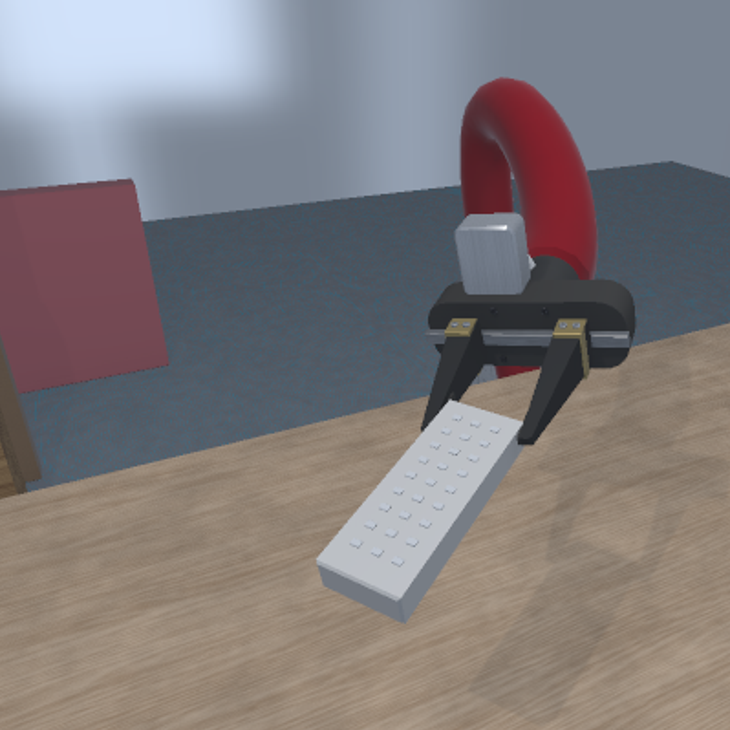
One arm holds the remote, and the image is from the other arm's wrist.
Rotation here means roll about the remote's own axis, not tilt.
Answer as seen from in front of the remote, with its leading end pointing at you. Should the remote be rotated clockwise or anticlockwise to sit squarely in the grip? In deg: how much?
8.5° anticlockwise

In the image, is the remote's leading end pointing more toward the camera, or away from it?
toward

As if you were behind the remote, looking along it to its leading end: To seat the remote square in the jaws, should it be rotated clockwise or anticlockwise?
clockwise
